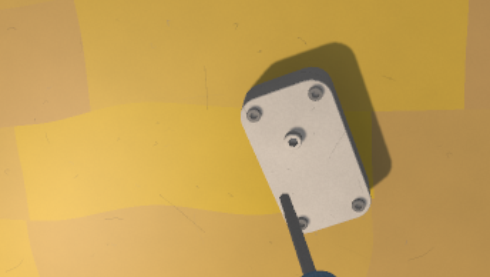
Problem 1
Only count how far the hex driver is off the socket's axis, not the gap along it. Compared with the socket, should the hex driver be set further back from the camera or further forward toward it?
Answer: Further back

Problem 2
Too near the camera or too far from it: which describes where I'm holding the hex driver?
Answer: Too near the camera.

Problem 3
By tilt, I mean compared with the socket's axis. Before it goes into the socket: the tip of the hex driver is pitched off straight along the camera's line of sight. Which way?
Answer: Away from the lens

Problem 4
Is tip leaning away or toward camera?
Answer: away

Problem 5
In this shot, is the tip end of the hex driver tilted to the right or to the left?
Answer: It's tilted to the left.

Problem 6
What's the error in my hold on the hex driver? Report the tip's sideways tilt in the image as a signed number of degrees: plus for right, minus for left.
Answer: -10°

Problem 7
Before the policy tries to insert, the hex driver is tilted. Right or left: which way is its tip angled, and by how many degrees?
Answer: Left, 10 degrees

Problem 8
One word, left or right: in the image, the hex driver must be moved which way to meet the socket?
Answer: right
